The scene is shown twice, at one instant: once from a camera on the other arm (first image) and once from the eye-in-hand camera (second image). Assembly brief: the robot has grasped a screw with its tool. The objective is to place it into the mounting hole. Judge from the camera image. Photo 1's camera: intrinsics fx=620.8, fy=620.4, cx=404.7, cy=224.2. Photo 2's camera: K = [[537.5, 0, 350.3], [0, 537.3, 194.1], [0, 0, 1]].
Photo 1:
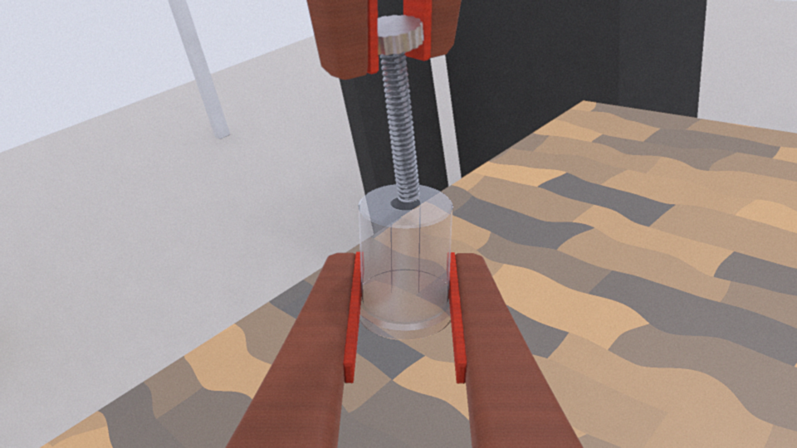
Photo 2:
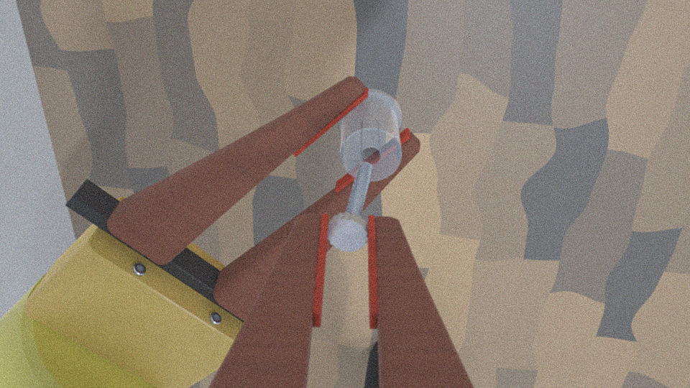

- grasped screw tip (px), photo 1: (408, 196)
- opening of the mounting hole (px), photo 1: (405, 203)
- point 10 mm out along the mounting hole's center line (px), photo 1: (405, 151)
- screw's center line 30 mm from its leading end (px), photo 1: (389, 26)
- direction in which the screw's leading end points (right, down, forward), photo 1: [0.10, 0.81, 0.58]
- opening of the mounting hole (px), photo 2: (370, 156)
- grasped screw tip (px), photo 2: (365, 167)
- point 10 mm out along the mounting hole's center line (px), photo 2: (371, 175)
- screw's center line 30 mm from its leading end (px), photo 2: (347, 235)
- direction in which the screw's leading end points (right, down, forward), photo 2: [0.16, -0.55, 0.82]
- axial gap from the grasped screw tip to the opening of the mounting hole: 2.6 mm
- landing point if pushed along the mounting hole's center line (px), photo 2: (365, 162)
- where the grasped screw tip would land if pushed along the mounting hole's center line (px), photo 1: (408, 209)
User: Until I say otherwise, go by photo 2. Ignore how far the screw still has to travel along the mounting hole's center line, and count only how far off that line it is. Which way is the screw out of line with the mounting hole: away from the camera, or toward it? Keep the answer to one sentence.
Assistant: It is out of line away from the camera.
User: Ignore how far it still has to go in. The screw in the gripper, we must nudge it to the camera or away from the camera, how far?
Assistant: To the camera, 2.1 mm.
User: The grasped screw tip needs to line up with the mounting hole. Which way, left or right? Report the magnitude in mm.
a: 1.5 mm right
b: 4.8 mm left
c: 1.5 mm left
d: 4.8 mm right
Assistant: a
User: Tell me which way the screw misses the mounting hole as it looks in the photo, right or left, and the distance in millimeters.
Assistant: Left, 1.5 millimeters
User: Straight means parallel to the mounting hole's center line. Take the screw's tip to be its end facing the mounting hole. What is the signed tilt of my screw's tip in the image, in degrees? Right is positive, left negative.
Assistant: 9°
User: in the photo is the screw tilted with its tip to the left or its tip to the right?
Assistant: right
